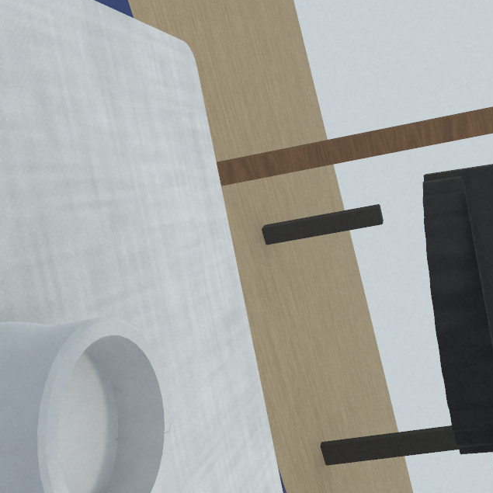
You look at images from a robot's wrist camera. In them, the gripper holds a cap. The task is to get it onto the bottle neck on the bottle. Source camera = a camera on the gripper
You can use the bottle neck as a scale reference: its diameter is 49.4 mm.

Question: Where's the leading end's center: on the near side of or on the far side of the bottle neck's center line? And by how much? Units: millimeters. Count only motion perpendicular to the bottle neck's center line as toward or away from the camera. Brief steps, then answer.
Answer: Leading end at (444, 309), bottle neck at (118, 426)
Gap along the axis ≈ 76.1 mm
Pushed straight on, it lands at (107, 361)
Its miss has a component of 7.7 px to the near side
Scale that way ≈ 2.63 px/mm
Offset = 7.7 / 2.63 = 2.9 mm
Answer: 2.9 mm to the near side
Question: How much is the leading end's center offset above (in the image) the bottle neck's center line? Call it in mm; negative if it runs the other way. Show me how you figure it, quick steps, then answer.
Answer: Leading end at (444, 309), bottle neck at (118, 426)
Gap along the axis ≈ 76.1 mm
Pushed straight on, it lands at (107, 361)
Its miss has a component of 66.3 px toward the top of the picture
Scale that way ≈ 4.61 px/mm
Offset = 66.3 / 4.61 = 14.4 mm
Answer: +14.4
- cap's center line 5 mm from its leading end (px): (468, 306)
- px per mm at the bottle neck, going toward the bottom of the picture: 4.7
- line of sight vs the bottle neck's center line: 58°
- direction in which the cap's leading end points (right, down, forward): [-0.98, 0.14, 0.16]
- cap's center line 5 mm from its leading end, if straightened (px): (468, 305)
